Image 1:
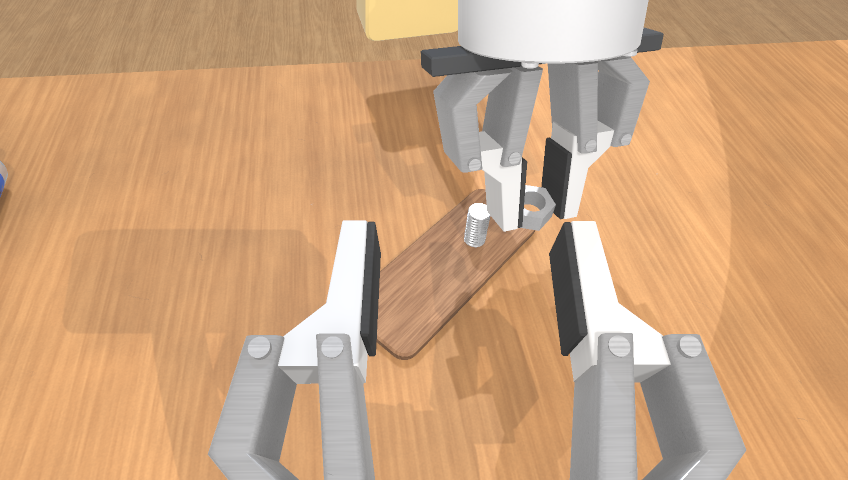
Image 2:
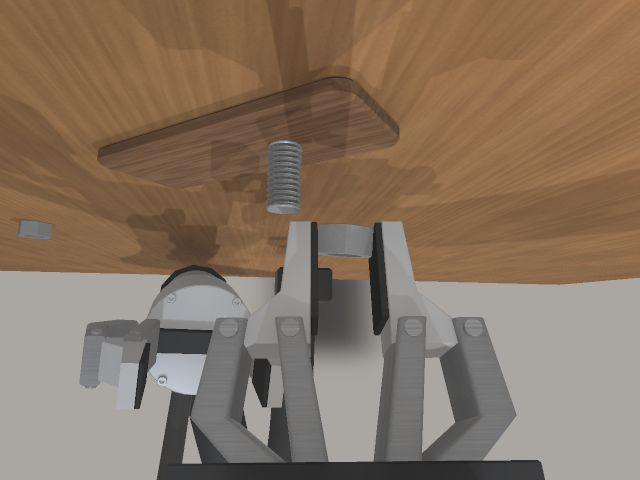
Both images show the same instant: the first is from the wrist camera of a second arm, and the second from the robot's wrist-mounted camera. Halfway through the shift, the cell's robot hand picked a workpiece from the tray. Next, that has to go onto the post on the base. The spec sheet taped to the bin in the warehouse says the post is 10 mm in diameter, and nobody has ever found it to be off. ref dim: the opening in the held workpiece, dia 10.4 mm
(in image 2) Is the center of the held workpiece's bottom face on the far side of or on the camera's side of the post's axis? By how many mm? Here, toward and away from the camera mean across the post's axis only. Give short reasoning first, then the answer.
Image 2: leading end at (345, 227), post at (283, 210)
Image 1: leading end at (529, 214), post at (479, 210)
Let g be the gap along the axis, d the offset away from image 2's camera, and s the offset to the right in image 2
s ≈ 18.1 mm
In image 2 it looks 4.5 mm out along the axis: 0.97 g + 0.23 d - 0.02 s = 4.5
In image 1 it looks 2.2 mm out along the axis: 0.69 g - 0.64 d + 0.35 s = 2.2
Solving: g = 2.8 mm, d = 9.4 mm
Answer: far side, 9.4 mm
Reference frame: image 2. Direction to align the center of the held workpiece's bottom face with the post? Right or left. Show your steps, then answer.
Leading end at (345, 227), post at (283, 210)
Gap along the axis ≈ 2.7 mm
Pushed straight on, it lands at (345, 218)
Its miss has a component of 62.1 px right
Scale that way ≈ 3.42 px/mm
Offset = 62.1 / 3.42 = 18.2 mm
Answer: left
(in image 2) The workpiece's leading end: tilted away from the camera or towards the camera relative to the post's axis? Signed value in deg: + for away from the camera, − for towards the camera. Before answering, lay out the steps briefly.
If it were straight, the workpiece would be seen about 79° from end-on
It's seen about 82° from end-on
Its back end leans 82 - 79 = 3° away from the camera, so its leading end points towards the camera
Answer: -3
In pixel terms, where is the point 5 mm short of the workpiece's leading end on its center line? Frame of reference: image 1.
(531, 206)
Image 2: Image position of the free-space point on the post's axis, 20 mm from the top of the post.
(281, 281)
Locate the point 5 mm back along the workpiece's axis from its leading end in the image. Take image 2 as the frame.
(344, 243)
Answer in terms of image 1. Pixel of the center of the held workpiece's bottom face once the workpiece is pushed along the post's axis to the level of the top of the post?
(527, 218)
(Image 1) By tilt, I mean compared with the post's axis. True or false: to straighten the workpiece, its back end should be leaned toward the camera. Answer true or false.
false
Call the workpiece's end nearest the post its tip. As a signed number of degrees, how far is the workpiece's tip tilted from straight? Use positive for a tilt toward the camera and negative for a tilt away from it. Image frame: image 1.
-5°
